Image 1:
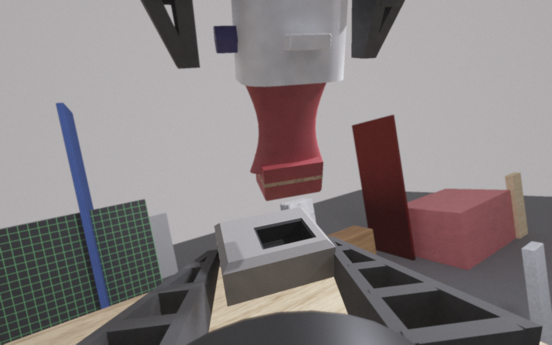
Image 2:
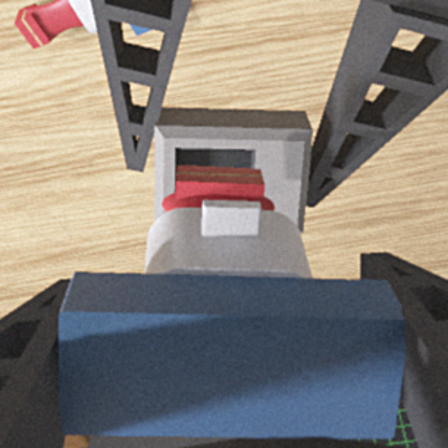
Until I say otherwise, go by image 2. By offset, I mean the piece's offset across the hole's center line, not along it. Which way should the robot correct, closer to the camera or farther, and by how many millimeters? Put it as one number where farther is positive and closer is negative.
+6.4 mm
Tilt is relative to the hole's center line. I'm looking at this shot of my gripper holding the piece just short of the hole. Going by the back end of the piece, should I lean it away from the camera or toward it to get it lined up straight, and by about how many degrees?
Away from the camera, 5.9°
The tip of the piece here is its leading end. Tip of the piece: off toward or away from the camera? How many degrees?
Away, 5.9°
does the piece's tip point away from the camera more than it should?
yes
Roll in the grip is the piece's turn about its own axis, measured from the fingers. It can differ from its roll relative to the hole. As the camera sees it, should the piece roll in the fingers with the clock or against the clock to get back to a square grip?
against the clock
